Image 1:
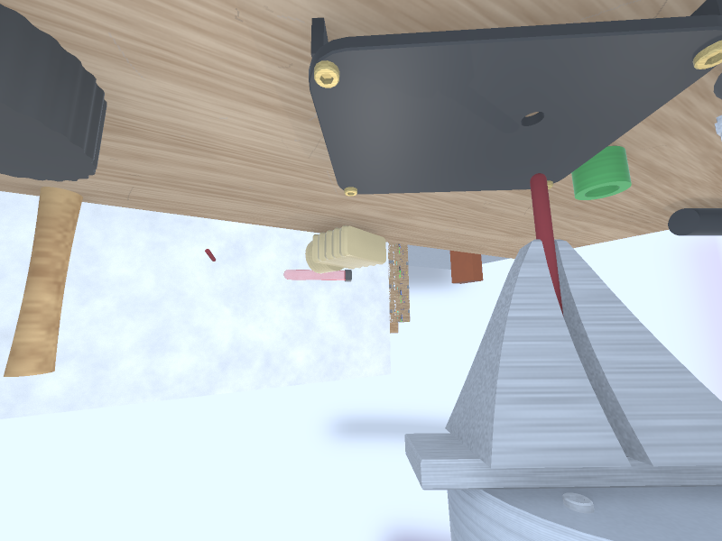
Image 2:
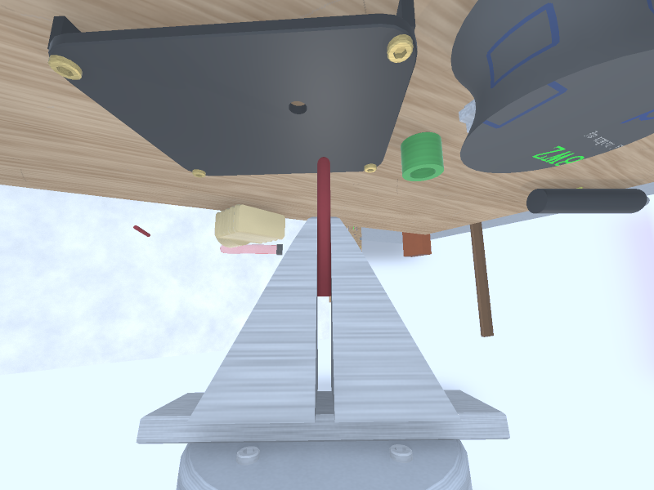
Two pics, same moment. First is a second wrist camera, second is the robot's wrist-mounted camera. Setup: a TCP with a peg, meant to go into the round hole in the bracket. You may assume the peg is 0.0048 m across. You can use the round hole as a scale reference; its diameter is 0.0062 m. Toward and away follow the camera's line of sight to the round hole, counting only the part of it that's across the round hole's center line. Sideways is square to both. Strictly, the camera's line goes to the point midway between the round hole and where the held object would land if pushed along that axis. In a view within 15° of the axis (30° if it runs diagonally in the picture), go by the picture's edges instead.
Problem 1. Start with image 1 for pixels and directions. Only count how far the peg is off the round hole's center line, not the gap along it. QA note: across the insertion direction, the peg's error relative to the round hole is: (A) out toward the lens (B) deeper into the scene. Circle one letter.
B
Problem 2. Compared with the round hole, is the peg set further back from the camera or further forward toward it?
Further back
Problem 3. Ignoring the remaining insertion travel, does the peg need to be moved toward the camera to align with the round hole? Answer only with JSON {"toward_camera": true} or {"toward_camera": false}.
{"toward_camera": true}
